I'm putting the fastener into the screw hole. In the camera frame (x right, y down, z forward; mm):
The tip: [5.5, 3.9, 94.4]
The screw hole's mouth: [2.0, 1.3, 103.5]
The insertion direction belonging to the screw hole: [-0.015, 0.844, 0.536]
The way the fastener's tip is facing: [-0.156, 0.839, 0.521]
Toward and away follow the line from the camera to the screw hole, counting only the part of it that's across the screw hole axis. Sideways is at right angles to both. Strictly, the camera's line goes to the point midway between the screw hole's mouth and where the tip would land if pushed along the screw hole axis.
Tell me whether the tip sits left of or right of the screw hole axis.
right
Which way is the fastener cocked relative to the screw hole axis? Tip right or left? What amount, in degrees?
8 degrees left
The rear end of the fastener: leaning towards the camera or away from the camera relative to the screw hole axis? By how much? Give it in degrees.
1 degree away
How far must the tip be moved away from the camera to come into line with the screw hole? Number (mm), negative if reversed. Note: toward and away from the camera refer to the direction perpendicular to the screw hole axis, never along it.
8.8
